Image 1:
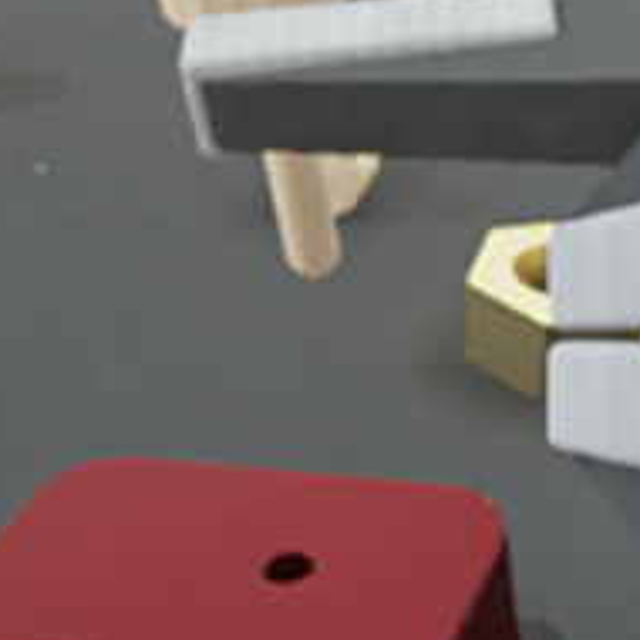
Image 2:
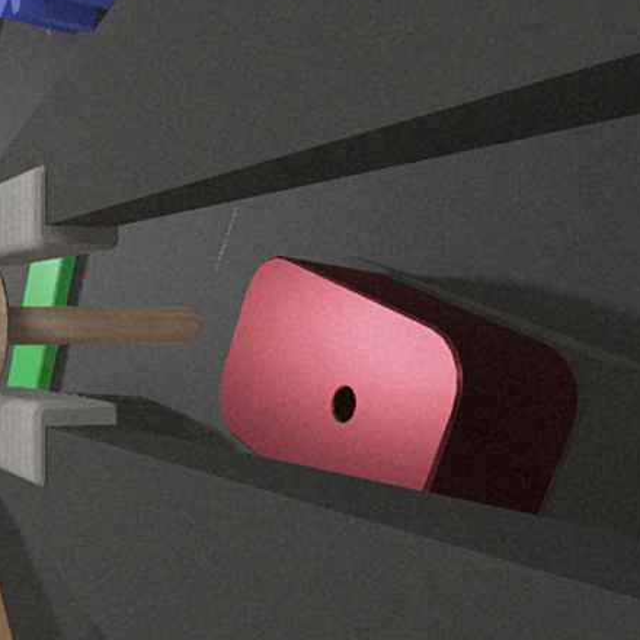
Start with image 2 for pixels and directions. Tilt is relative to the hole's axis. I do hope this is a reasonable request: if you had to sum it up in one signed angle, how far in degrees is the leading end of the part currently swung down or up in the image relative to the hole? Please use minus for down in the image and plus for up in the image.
+7.5°
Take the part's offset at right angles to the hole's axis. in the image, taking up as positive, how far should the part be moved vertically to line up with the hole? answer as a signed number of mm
-7.9 mm
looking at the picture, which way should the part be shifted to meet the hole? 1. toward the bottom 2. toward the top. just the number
1
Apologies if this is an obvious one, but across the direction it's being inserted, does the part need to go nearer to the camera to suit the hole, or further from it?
further
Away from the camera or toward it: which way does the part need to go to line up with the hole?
away
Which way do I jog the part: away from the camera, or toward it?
away
